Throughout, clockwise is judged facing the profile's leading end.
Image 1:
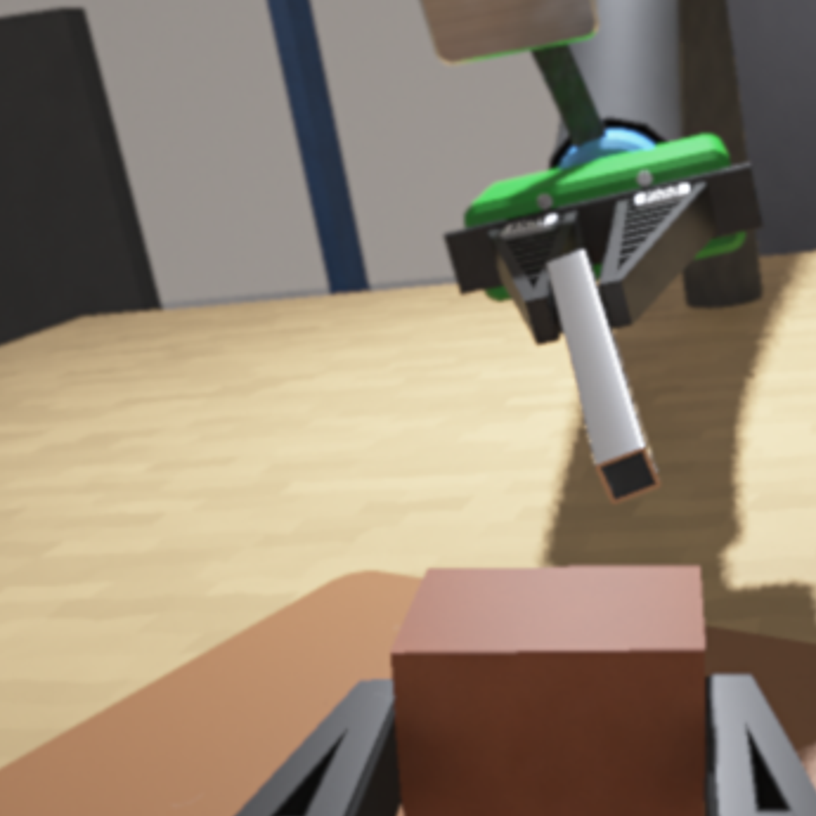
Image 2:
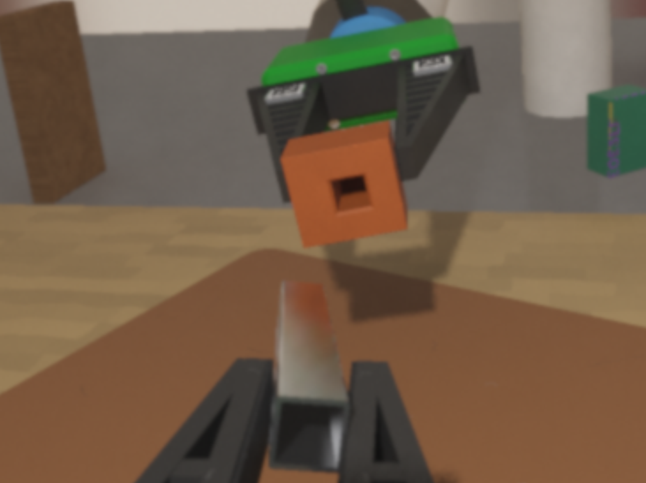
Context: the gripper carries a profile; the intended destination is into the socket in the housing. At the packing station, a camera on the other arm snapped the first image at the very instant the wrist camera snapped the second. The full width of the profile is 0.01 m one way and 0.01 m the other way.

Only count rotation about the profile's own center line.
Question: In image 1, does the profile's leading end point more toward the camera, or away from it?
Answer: Toward
